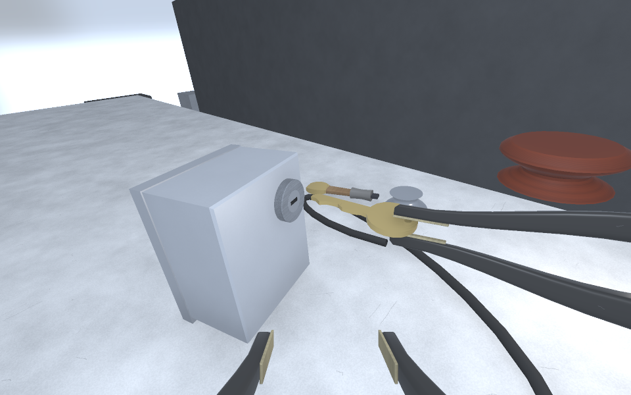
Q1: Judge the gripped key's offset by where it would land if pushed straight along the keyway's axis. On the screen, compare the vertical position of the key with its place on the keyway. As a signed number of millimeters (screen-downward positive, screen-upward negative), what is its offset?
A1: -4.0 mm
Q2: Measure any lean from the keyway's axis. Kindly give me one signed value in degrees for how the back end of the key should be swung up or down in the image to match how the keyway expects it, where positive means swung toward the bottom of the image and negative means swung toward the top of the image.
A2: -5°
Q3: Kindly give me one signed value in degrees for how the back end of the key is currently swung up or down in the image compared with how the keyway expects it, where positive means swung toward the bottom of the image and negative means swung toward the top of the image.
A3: +5°
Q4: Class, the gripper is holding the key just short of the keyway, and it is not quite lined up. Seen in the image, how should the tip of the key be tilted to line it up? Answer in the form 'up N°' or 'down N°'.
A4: down 5°
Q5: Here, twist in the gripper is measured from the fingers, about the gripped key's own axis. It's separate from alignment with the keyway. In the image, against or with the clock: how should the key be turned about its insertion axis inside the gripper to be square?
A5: with the clock
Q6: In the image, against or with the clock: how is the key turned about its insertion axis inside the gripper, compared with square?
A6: against the clock
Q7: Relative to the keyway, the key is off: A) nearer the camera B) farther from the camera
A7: A
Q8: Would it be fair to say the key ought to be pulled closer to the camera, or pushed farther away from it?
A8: pushed
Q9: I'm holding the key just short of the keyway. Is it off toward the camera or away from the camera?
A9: It's off toward the camera.
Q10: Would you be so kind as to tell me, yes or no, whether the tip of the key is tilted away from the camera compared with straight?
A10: No
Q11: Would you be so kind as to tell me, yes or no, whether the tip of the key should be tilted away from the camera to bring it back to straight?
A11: Yes
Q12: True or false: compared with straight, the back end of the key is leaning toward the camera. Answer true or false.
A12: false
